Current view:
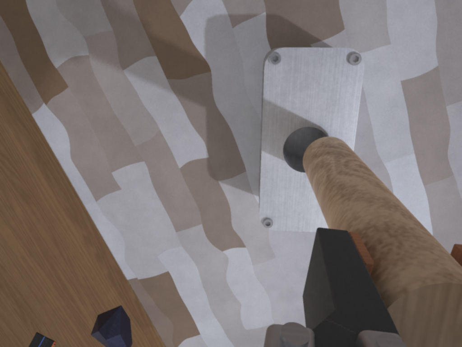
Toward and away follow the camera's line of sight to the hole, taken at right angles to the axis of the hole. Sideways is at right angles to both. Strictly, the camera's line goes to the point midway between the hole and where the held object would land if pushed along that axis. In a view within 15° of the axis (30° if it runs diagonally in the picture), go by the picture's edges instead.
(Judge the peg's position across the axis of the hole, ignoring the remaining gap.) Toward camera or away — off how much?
7 mm away from the camera.
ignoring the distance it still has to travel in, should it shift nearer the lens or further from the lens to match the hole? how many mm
nearer the lens, 7 mm
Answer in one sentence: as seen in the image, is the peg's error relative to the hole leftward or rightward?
Its error is rightward.
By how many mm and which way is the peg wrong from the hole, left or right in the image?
7 mm right
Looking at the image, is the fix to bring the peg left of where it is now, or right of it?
The fix is to bring it left.
